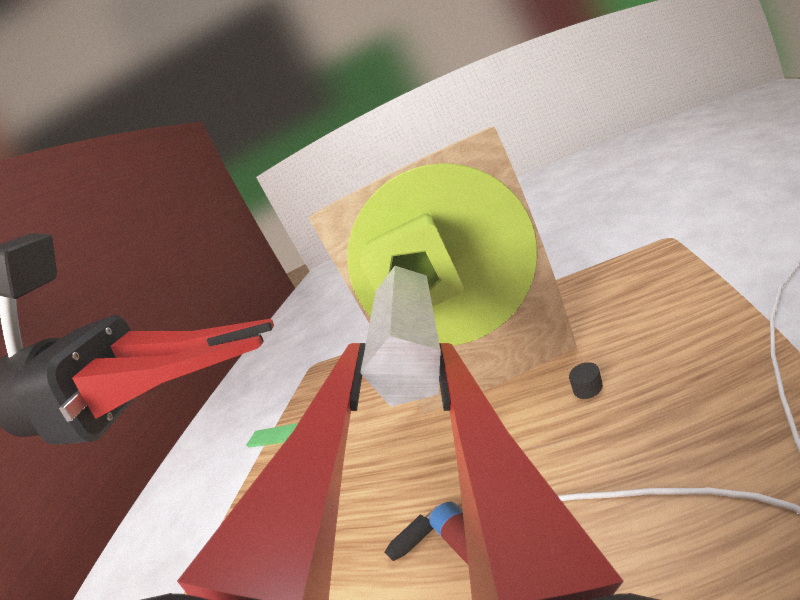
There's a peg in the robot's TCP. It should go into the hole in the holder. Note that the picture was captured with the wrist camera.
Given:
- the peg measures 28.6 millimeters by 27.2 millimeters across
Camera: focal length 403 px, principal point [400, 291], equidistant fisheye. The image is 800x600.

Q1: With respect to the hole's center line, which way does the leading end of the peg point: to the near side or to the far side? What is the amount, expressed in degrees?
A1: 2.2° to the far side
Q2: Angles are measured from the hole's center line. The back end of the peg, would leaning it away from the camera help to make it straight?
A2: Yes
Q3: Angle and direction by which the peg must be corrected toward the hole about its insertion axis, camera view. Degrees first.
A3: 26.5° counterclockwise
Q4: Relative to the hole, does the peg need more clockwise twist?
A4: No.
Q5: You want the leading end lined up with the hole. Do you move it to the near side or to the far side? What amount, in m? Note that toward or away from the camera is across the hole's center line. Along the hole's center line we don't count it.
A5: 0.006 m to the near side
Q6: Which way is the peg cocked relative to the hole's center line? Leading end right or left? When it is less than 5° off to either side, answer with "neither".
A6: neither
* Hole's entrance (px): [412, 275]
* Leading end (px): [403, 291]
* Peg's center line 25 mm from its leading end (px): [403, 308]
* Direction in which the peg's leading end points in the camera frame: [0.01, -0.33, 0.94]
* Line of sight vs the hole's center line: 19.3°
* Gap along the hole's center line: 0.009 m
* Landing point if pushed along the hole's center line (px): [403, 285]
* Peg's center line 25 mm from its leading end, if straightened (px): [404, 310]
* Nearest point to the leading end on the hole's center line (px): [413, 281]
